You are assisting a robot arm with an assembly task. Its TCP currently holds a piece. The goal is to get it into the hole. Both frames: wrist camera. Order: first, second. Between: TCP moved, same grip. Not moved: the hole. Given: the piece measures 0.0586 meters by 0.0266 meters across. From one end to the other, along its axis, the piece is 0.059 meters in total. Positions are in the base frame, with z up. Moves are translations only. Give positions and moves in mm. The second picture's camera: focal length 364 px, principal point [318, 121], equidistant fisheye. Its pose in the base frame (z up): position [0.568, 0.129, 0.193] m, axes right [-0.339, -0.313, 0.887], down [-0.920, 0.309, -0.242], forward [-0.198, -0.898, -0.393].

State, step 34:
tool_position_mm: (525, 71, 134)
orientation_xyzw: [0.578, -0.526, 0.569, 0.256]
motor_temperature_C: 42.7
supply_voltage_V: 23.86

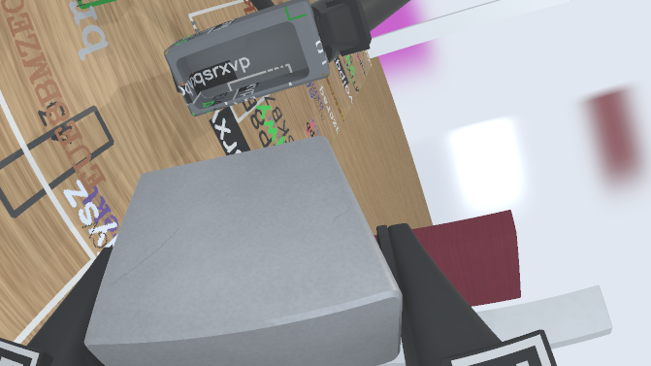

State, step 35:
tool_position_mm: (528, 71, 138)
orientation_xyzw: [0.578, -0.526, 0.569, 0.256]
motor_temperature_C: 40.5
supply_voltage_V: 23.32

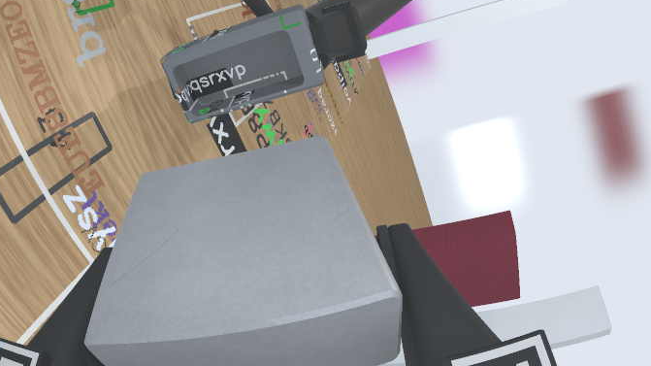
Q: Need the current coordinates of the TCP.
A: (528, 71, 138)
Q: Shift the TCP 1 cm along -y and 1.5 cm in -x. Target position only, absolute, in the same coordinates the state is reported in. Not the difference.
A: (513, 61, 138)
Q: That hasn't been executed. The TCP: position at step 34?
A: (525, 71, 134)
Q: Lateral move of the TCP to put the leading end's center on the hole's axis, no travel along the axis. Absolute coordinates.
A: (542, 77, 130)
